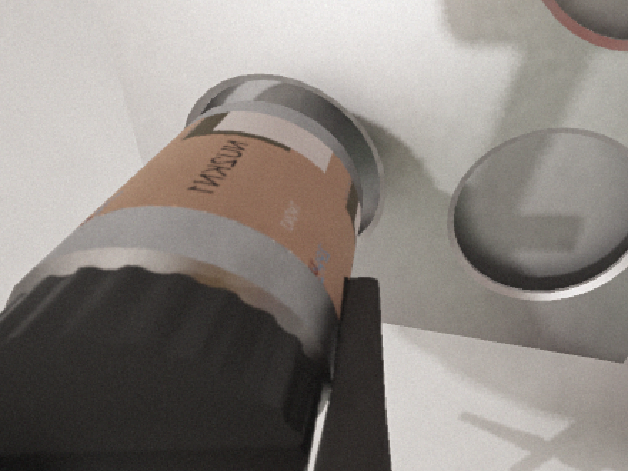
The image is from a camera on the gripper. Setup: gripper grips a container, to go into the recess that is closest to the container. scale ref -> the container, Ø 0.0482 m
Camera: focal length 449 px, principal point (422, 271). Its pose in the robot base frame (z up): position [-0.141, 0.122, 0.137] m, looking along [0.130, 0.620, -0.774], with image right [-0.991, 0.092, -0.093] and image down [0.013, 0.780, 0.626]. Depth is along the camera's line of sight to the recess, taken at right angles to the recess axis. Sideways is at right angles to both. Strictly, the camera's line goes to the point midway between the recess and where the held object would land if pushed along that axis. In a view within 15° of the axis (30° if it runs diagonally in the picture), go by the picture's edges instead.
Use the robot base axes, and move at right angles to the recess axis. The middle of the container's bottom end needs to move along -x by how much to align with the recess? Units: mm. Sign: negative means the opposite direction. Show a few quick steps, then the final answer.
Move right ≈ 1.2 mm, along [-0.71, 0.71, 0.00]
Move farther from the camera ≈ 4.9 mm, along [0.71, 0.71, 0.00]
x: 1.2 × -0.71 + 4.9 × 0.71 = 2.6 mm
Answer: -2.6
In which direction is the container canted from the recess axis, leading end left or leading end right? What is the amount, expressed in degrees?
left, 4°
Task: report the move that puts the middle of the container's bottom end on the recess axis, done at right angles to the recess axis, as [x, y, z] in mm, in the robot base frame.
[2.6, 4.3, 0.0]
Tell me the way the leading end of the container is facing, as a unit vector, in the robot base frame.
[0.11, 0.01, -0.99]
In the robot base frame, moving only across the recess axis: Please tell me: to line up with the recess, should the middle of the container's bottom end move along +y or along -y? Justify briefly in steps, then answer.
Move right ≈ 1.2 mm, along [-0.71, 0.71, 0.00]
Move farther from the camera ≈ 4.9 mm, along [0.71, 0.71, 0.00]
y: 1.2 × 0.71 + 4.9 × 0.71 = 4.3 mm
Answer: +y
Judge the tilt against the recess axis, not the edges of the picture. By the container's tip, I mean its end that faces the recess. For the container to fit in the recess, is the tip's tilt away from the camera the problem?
Yes
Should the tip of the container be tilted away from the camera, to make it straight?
No
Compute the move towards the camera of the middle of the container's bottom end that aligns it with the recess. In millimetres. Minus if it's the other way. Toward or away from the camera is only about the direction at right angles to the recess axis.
-4.9
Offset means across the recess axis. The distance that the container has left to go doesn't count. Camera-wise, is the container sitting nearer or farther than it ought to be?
nearer
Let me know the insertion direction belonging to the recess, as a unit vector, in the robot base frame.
[0.00, 0.00, -1.00]
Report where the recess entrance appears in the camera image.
(285, 180)
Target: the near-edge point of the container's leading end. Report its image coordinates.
(316, 127)
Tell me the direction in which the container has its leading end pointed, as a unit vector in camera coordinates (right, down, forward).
[-0.02, -0.61, 0.79]
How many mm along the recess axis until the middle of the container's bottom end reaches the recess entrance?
14.1 mm
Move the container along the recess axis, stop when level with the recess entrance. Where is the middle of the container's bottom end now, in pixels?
(289, 167)
